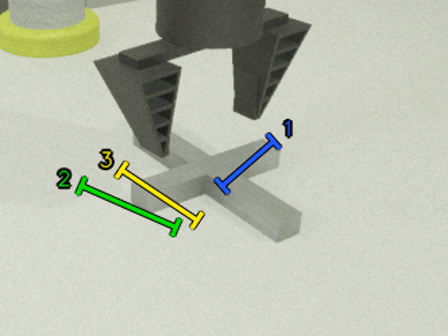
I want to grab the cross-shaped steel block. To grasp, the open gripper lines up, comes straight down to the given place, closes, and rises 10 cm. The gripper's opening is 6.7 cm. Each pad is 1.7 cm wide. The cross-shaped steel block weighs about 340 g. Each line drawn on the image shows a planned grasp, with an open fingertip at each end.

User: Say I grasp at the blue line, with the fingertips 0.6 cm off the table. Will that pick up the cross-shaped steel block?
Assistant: No.
